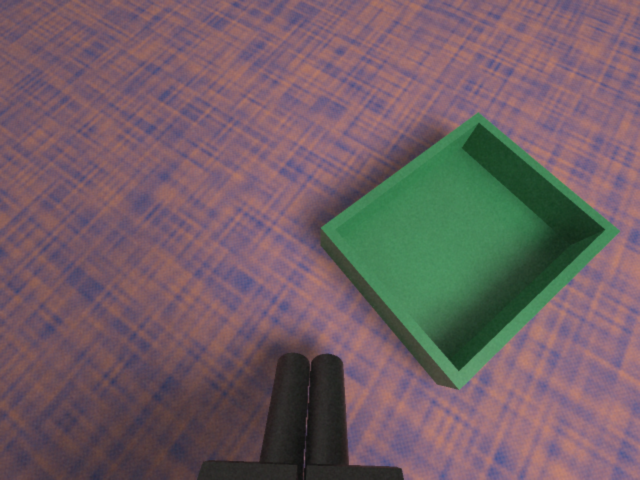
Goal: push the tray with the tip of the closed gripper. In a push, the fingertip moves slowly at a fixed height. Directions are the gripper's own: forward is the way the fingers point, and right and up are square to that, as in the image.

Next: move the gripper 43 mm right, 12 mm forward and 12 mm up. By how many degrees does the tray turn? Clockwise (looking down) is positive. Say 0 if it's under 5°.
-12
